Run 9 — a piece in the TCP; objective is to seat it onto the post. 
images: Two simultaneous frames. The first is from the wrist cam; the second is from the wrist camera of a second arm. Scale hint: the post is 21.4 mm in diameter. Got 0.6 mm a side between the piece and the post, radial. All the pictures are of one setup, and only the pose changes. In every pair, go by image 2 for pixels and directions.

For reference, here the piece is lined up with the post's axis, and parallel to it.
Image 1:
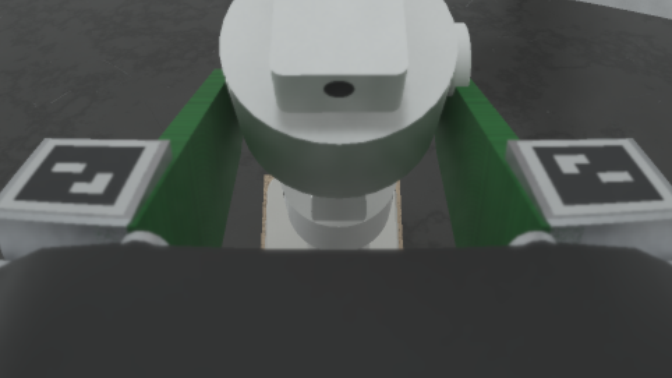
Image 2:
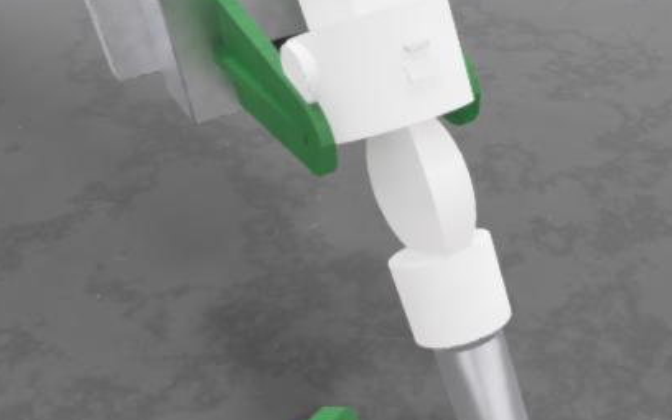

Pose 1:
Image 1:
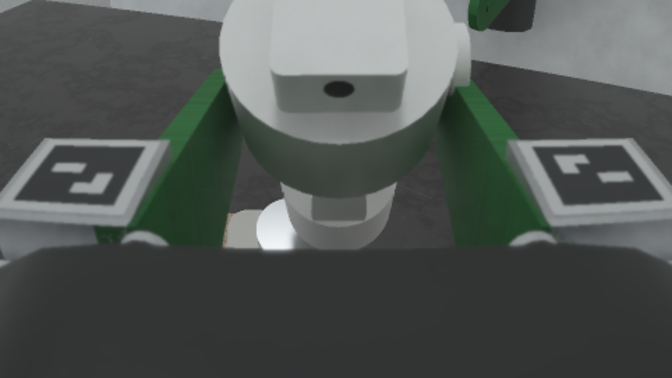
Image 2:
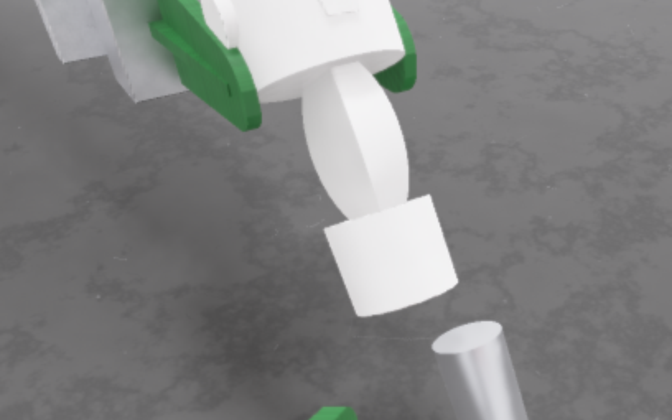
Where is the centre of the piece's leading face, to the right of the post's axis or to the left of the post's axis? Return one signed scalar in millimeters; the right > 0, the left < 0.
-12.6
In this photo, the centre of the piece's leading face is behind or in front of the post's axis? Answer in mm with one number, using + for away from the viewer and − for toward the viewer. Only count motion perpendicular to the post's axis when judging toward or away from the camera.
-5.4
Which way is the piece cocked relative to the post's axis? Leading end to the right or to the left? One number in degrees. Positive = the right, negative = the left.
1
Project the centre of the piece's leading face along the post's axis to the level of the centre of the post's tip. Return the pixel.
(428, 356)
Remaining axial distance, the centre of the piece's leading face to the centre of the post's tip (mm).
17.9 mm

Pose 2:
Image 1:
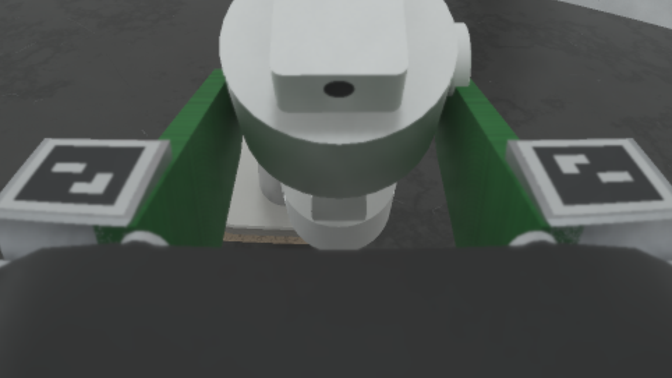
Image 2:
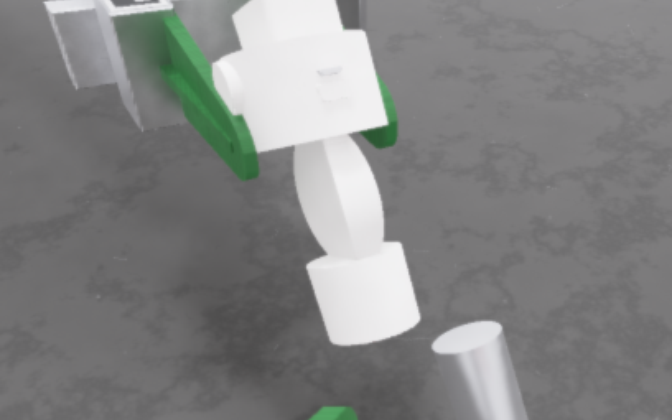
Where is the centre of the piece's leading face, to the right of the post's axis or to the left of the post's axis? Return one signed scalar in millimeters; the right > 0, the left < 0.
-25.6
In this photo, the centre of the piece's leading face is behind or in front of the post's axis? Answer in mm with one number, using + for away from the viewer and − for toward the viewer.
23.3
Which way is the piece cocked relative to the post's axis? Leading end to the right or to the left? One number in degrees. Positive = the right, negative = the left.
-4
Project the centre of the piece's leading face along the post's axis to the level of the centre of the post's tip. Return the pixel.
(379, 339)
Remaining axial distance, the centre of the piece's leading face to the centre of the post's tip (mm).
3.6 mm

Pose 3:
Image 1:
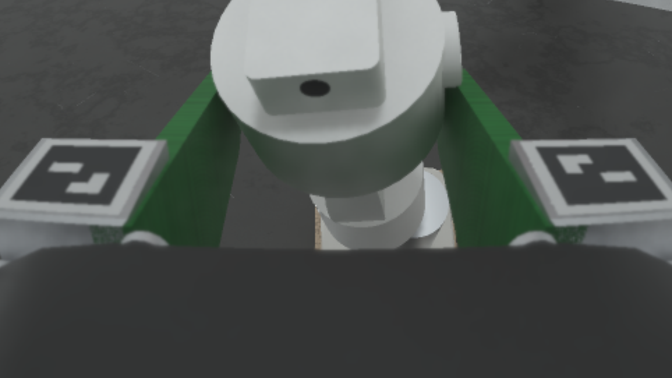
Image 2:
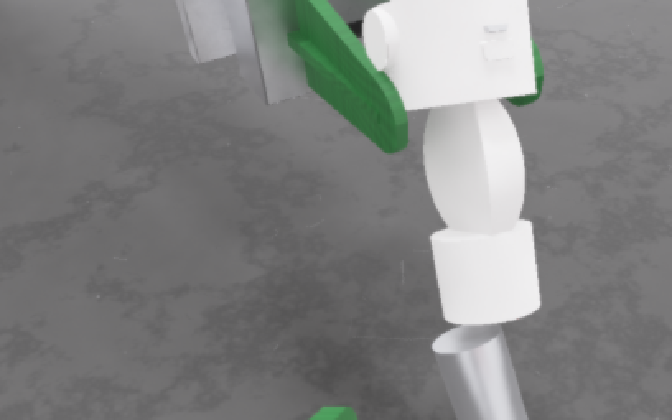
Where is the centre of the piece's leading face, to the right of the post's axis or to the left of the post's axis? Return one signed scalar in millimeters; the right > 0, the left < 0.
9.6
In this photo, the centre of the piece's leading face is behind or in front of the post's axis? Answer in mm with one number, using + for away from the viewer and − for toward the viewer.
6.4
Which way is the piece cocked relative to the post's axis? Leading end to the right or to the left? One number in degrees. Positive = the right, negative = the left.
-8
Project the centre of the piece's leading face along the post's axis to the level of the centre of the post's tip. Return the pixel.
(495, 320)
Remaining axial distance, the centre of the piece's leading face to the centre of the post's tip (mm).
3.4 mm

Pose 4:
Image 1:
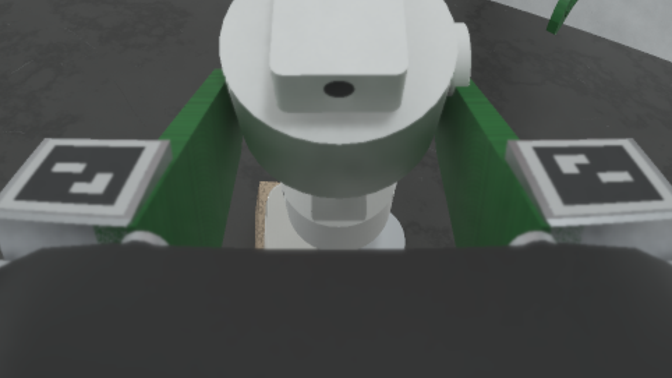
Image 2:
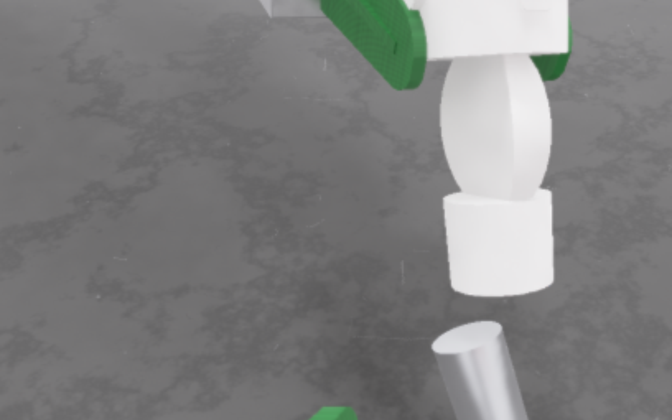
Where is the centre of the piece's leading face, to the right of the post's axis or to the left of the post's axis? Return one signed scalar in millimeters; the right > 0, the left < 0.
14.5
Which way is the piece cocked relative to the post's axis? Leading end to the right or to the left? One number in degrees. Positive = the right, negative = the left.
-12
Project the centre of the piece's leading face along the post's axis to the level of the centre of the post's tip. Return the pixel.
(513, 323)
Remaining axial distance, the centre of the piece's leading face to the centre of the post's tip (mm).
12.8 mm

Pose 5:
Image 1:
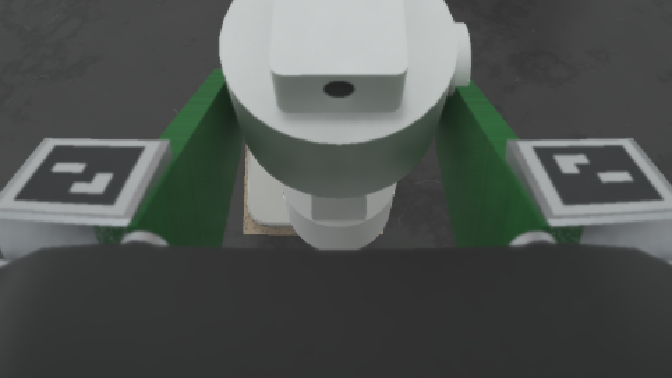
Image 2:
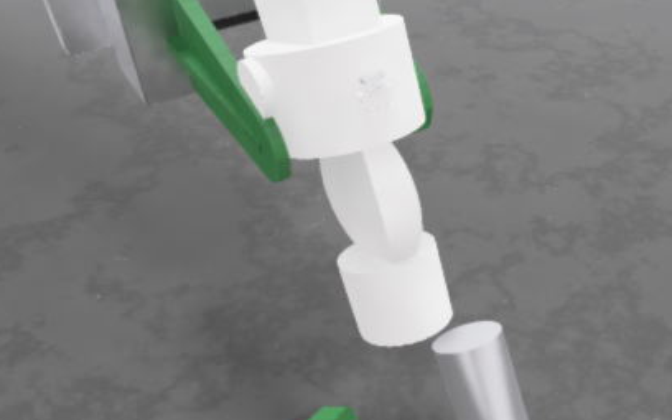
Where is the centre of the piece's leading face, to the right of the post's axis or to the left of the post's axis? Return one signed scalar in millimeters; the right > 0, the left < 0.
-16.0
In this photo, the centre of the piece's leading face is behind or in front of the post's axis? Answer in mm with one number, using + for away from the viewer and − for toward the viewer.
17.6
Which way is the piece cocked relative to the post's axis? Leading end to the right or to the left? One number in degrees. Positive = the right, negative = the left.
-4
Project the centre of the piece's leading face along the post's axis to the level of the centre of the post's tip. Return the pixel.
(410, 334)
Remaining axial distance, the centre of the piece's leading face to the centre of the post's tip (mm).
4.3 mm
